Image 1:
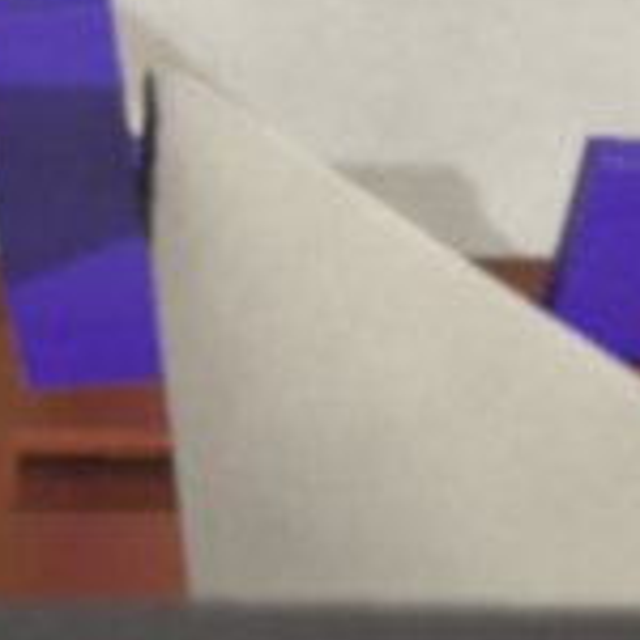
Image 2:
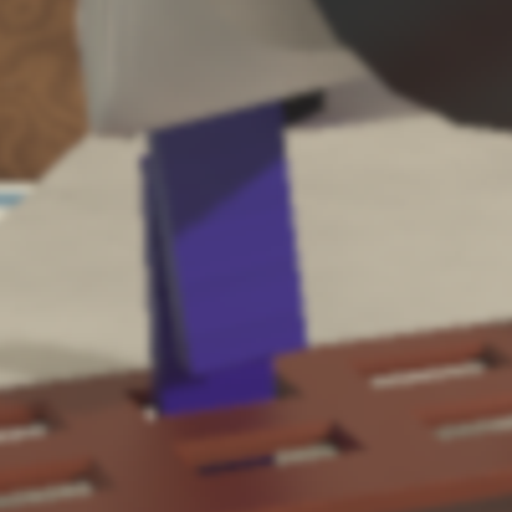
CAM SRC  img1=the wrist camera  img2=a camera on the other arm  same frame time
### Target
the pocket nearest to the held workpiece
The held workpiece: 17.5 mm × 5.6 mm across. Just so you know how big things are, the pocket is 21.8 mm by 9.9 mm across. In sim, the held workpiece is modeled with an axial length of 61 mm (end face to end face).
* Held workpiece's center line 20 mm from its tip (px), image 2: (226, 219)
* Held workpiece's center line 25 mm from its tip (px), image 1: (71, 237)
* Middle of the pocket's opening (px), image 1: (97, 470)
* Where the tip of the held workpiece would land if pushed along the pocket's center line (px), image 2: (246, 427)
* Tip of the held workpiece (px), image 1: (96, 368)
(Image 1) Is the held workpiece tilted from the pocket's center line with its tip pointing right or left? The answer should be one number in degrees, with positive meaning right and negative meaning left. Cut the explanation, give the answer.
5.8
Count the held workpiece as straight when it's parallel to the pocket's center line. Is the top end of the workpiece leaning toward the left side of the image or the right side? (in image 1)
Left side
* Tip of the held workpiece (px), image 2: (244, 357)
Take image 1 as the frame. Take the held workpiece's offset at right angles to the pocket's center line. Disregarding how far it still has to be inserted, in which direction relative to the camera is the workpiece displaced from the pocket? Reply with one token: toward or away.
away
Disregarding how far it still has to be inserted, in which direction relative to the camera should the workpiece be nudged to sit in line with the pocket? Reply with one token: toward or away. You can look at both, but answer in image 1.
toward
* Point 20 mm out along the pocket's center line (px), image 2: (265, 307)
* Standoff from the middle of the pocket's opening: 10.4 mm
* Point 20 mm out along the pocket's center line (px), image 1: (94, 373)
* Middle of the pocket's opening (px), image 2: (268, 446)
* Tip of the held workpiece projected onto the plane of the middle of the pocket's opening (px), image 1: (97, 417)
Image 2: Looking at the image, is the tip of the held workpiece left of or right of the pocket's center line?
Left
